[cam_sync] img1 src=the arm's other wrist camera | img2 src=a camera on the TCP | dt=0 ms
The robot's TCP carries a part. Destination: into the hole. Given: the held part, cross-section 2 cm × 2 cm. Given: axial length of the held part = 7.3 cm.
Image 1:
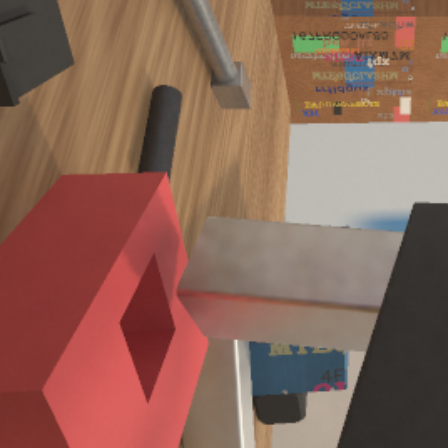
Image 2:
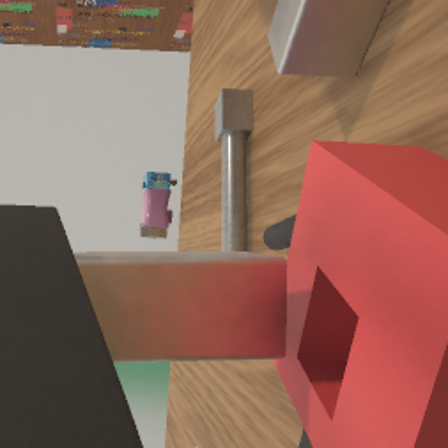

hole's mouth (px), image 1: [151, 326]
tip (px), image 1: [207, 277]
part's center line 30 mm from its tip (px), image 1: [342, 289]
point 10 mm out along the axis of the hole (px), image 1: [203, 323]
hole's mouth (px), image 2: [324, 339]
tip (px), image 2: [261, 301]
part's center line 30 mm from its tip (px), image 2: [121, 303]
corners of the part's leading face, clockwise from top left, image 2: [241, 251], [287, 257], [285, 360], [239, 339]
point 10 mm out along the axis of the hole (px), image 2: [268, 334]
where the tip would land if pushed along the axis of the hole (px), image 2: [300, 304]
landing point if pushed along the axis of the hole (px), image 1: [170, 278]

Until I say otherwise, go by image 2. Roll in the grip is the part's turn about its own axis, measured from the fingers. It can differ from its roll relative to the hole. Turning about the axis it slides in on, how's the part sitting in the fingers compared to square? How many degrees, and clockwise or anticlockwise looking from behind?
26 degrees anticlockwise

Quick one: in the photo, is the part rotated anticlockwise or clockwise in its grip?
It's rotated anticlockwise in its grip.

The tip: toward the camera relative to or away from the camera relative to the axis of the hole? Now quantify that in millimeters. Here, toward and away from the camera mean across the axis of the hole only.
away, 13 mm

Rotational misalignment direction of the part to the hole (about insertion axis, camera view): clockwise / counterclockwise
counterclockwise

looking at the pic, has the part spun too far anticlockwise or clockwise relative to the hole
anticlockwise

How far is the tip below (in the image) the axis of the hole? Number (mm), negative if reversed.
-6

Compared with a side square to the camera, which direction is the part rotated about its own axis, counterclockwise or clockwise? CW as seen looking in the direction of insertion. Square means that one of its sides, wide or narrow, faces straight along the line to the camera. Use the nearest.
clockwise

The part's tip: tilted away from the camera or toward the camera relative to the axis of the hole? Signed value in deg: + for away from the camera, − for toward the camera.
11

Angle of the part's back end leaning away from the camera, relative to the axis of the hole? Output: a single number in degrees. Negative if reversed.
-11

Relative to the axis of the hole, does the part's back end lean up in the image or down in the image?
down
